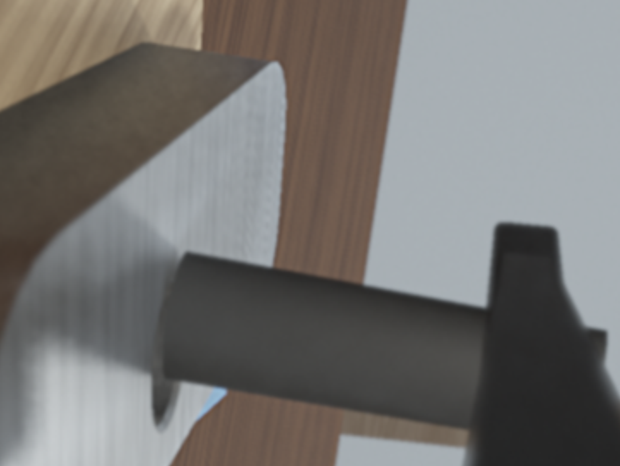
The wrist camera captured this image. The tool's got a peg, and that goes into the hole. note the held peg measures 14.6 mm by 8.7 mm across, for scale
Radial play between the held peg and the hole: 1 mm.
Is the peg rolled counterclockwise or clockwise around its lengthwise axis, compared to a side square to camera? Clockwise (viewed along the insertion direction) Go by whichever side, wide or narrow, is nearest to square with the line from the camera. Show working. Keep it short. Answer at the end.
Across its tip, its midline runs from (170, 375) to (184, 253)
Square to the camera, that would run from (161, 383) to (193, 249)
So it's rolled about 27° counterclockwise
So: Counterclockwise
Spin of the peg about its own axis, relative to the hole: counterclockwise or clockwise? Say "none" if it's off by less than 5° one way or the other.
none
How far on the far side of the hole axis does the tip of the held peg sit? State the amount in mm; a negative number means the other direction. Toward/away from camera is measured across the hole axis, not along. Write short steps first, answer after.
Tip at (177, 315), hole at (169, 355)
Gap along the axis ≈ 0.6 mm
Pushed straight in, it lands at (171, 315)
Its miss has a component of 5.9 px to the near side
Scale that way ≈ 2.58 px/mm
Offset = 5.9 / 2.58 = 2.3 mm
So: -2.3
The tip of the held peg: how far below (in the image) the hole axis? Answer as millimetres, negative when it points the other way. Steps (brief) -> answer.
Tip at (177, 315), hole at (169, 355)
Gap along the axis ≈ 0.6 mm
Pushed straight in, it lands at (171, 315)
Its miss has a component of 40.2 px toward the top of the picture
Scale that way ≈ 9.51 px/mm
Offset = 40.2 / 9.51 = 4.2 mm
So: -4.2
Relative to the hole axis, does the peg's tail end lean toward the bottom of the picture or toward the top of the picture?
Down
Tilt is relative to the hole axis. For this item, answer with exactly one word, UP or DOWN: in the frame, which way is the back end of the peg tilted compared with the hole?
DOWN
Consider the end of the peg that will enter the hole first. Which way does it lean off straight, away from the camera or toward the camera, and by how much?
Toward the camera, 2°
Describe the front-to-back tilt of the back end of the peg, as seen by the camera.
Leaning away from the camera
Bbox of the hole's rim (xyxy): [152, 282, 185, 427]
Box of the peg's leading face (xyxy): [162, 250, 191, 379]
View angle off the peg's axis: 77°
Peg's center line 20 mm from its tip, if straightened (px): (368, 339)
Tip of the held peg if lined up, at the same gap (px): (176, 356)
